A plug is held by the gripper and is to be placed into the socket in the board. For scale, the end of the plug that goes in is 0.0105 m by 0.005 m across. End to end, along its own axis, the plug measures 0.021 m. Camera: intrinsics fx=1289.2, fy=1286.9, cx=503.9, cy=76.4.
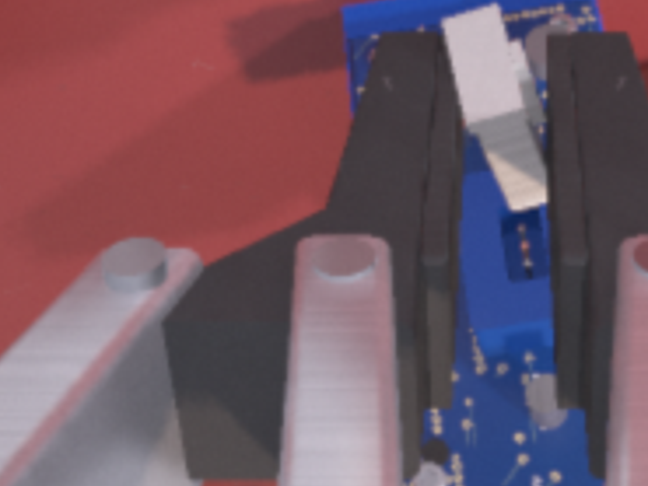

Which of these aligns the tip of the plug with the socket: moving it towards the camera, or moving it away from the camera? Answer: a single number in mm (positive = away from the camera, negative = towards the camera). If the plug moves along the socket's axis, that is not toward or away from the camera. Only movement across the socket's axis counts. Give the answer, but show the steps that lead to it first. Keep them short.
Leading end at (524, 163), socket at (523, 241)
Gap along the axis ≈ 28.8 mm
Pushed straight in, it lands at (542, 270)
Its miss has a component of 32.0 px towards the camera
Scale that way ≈ 7.25 px/mm
Offset = 32.0 / 7.25 = 4.4 mm
Final answer: 4.4
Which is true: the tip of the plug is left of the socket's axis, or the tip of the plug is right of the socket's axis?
right
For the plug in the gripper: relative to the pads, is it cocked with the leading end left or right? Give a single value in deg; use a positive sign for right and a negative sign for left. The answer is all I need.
12
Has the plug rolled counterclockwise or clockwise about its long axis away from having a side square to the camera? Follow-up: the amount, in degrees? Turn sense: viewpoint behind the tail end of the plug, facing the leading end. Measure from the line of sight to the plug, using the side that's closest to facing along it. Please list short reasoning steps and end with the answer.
Across its leading end, its midline runs from (501, 170) to (546, 157)
Square to the camera, that would run from (502, 172) to (545, 154)
So it's rolled about 7° clockwise
Final answer: clockwise, 7°
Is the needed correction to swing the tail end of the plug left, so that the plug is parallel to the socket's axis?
no
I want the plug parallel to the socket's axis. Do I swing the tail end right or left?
right
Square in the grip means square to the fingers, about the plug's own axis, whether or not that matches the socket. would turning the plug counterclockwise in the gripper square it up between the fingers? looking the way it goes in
no
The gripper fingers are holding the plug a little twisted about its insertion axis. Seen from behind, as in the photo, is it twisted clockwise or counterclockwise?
Counterclockwise
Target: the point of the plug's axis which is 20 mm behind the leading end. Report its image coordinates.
(484, 68)
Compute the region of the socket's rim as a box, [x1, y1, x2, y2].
[497, 200, 550, 283]
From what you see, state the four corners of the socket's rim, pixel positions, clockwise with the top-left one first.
(497, 207), (537, 200), (550, 276), (508, 283)
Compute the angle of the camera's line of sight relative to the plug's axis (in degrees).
29°
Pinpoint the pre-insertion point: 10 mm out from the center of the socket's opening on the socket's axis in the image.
(516, 207)
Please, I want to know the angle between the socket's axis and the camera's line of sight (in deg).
25°
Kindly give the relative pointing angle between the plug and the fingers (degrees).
62°
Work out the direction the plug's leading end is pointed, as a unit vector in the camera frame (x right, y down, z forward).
[0.20, 0.51, 0.84]
